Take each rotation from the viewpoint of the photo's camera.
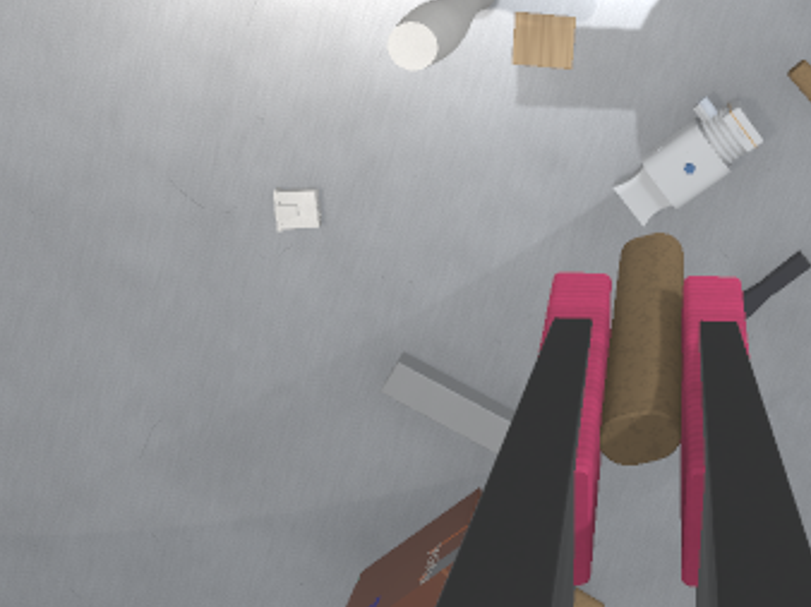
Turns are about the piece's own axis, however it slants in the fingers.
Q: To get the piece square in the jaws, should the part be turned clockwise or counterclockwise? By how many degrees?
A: Clockwise, 17.8 deg
